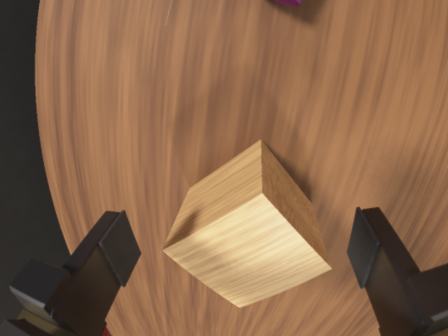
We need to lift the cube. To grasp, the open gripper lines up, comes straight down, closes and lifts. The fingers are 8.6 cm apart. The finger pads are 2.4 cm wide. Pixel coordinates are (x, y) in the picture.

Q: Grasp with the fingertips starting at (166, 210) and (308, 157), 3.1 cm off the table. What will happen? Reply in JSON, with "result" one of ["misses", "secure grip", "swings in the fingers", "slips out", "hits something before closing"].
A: {"result": "secure grip"}
